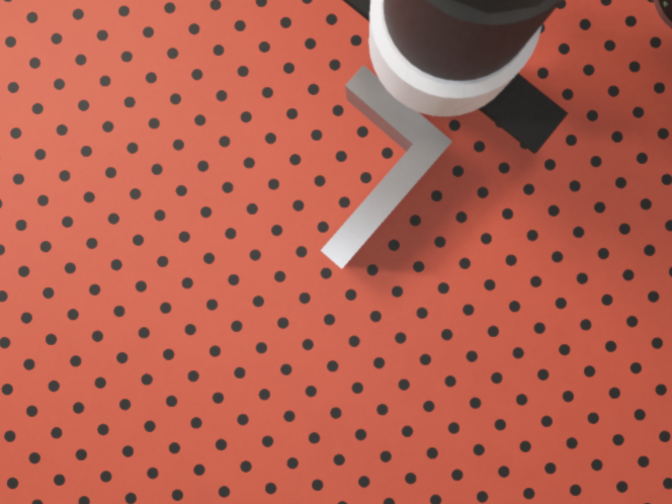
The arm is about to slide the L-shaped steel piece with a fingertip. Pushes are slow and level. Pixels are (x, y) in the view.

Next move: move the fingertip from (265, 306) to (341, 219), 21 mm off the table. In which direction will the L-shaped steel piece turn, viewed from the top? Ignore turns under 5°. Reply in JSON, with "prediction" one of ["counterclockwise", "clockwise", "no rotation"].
{"prediction": "no rotation"}
